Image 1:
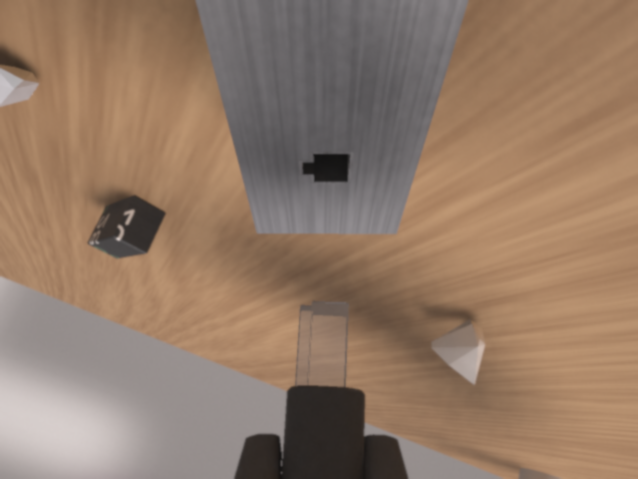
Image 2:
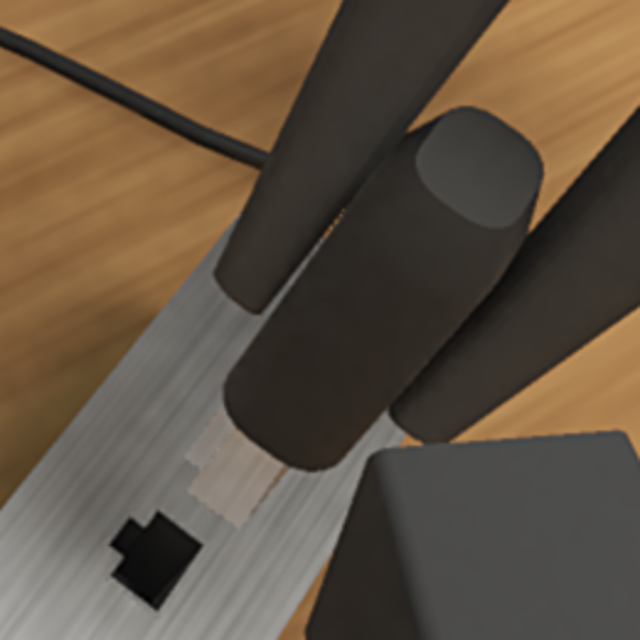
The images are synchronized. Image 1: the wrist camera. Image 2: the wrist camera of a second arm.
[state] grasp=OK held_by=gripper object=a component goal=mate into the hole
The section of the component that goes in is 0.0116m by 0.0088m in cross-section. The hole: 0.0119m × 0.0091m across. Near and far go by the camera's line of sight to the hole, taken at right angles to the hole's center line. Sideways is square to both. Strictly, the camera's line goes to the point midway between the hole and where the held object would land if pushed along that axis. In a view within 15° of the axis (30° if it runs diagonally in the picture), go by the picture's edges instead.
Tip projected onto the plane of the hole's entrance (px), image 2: [135, 589]
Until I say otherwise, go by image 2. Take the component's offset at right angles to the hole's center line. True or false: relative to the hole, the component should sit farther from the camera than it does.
True
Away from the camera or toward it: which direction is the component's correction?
Away from the camera.
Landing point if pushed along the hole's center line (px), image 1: [330, 180]
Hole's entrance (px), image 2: [157, 560]
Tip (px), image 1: [329, 309]
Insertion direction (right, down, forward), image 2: [-0.33, 0.46, 0.82]
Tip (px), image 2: [237, 474]
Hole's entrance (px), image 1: [331, 168]
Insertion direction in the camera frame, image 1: [0.01, -0.93, 0.36]
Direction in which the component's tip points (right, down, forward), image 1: [0.05, -0.94, 0.34]
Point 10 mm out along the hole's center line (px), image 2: [193, 520]
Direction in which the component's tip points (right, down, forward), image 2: [-0.29, 0.48, 0.83]
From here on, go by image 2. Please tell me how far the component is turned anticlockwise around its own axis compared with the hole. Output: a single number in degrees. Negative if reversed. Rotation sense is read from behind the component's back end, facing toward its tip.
0.0
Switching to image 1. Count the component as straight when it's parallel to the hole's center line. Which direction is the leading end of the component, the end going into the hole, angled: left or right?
right
